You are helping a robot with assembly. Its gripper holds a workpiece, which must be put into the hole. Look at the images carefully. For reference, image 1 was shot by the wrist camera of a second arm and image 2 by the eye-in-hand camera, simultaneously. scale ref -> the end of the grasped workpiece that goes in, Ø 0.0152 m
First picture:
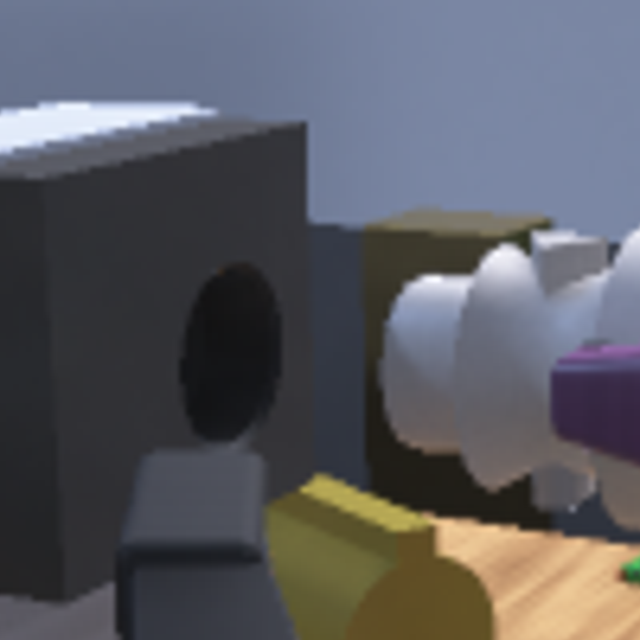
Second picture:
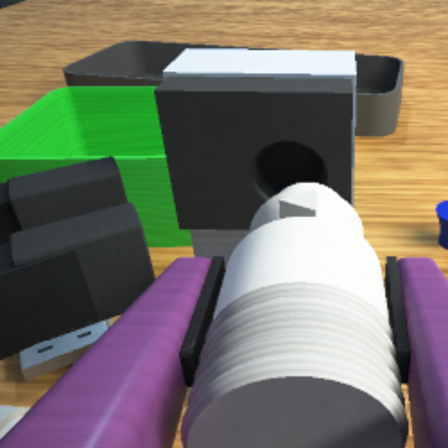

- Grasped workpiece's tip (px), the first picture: x=418, y=362
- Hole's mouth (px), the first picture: x=233, y=358
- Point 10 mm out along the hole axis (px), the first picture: x=331, y=368
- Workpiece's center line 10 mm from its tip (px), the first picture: x=524, y=369
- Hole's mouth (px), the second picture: x=289, y=175
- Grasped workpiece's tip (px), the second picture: x=308, y=214
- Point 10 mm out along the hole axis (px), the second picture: x=284, y=198
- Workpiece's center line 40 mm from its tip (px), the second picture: x=299, y=380
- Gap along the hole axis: 15.8 mm
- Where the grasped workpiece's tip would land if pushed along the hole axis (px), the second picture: x=312, y=175
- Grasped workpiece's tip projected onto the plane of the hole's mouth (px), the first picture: x=263, y=347
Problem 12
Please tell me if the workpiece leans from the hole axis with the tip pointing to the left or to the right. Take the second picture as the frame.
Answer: Left
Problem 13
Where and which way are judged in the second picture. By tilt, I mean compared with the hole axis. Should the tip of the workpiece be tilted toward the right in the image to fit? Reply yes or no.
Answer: yes
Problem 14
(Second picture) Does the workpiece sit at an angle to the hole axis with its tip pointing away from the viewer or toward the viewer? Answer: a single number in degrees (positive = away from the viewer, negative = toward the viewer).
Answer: 1
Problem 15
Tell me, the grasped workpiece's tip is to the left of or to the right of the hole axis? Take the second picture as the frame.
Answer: Right
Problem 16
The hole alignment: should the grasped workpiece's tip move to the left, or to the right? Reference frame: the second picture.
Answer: Left
